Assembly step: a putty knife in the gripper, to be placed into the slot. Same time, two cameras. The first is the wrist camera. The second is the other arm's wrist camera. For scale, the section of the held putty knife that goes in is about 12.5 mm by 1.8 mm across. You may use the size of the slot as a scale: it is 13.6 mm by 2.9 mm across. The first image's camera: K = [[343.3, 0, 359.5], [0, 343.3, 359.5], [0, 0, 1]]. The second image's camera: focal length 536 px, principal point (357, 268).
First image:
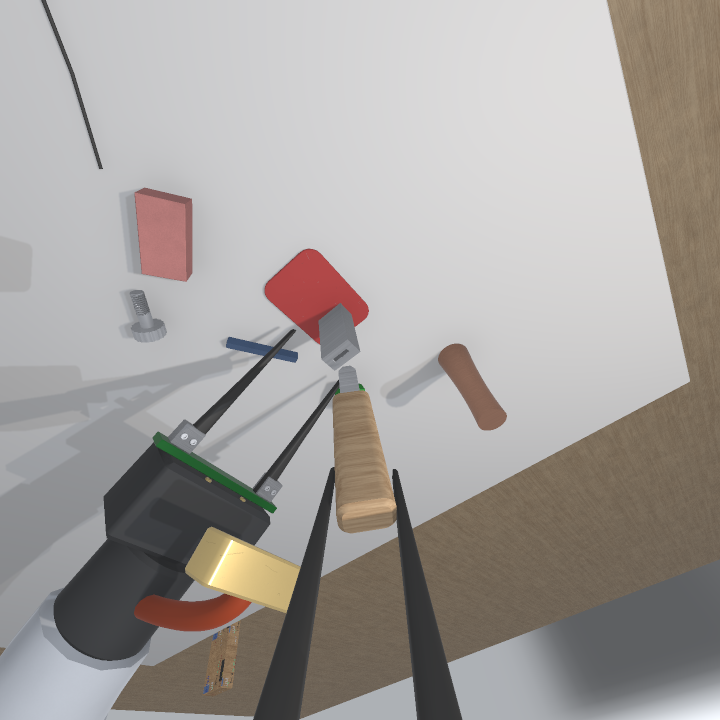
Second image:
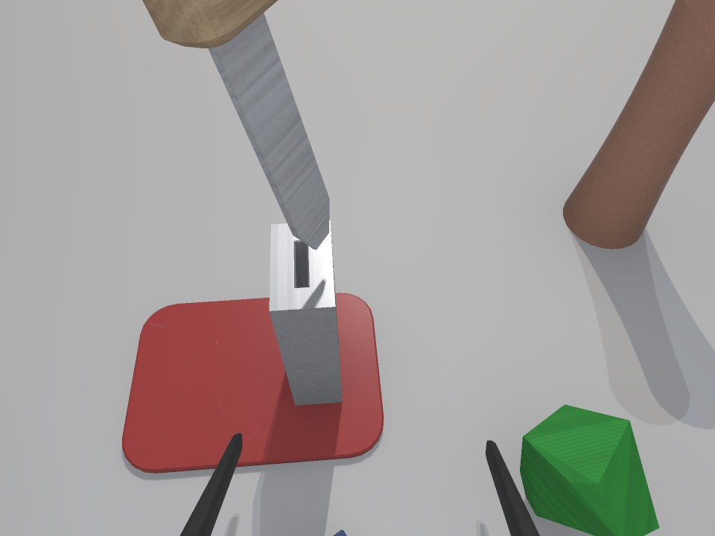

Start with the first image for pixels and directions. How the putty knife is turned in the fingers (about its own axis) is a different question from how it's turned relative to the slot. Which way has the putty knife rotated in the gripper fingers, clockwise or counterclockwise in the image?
Counterclockwise
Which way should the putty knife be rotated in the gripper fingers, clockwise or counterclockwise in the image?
Clockwise
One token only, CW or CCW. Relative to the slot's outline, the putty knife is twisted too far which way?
CW
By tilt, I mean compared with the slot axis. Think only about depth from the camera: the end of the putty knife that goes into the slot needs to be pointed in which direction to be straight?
Toward the camera
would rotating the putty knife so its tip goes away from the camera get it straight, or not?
no
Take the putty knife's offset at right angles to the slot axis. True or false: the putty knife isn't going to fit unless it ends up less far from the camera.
True
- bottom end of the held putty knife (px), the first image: (346, 366)
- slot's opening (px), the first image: (340, 355)
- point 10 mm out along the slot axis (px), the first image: (342, 363)
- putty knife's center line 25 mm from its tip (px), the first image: (348, 381)
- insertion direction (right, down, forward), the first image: [-0.13, -0.58, 0.80]
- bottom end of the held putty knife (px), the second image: (321, 240)
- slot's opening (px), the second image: (301, 263)
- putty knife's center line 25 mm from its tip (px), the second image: (287, 155)
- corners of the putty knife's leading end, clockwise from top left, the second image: (326, 232), (329, 232), (316, 250), (313, 249)
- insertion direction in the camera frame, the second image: [0.00, 0.57, 0.82]
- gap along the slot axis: 9 mm
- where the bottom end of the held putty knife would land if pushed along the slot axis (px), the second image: (323, 262)
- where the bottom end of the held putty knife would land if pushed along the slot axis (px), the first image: (345, 359)
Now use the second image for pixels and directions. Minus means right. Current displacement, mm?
-5 mm
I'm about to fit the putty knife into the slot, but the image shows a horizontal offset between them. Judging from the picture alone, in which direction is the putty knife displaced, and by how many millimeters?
Right, 5 mm.
